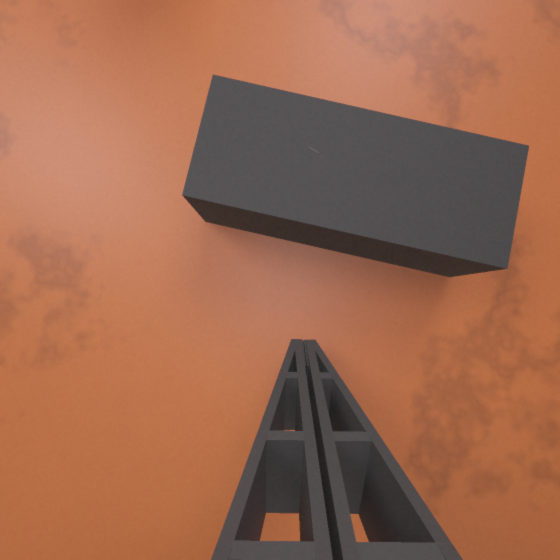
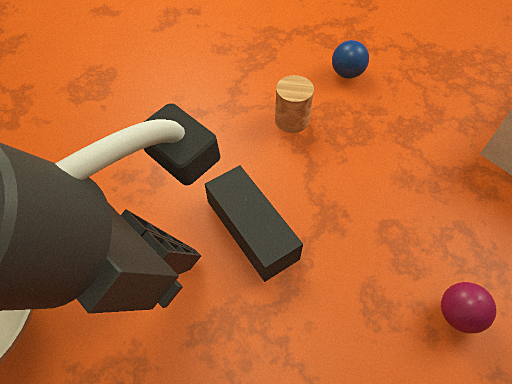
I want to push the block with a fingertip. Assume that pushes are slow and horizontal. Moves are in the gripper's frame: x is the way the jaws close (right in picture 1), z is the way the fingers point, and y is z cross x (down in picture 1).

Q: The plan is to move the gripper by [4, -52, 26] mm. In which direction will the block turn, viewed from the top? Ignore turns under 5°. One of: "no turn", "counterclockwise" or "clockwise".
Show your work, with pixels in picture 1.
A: The push goes from [302, 357] to [314, 202].
In picture 1, it goes mostly up.
The center of mass is at [346, 188]. Projected to the push's height, it's at [340, 197].
The push's line passes left of the center of mass.
Pushing up, left of the center of mass, turns it clockwise.
Answer: clockwise

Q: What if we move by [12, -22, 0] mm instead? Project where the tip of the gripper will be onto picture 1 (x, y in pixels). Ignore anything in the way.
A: [340, 304]

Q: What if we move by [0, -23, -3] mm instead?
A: [306, 306]

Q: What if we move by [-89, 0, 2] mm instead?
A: [61, 349]
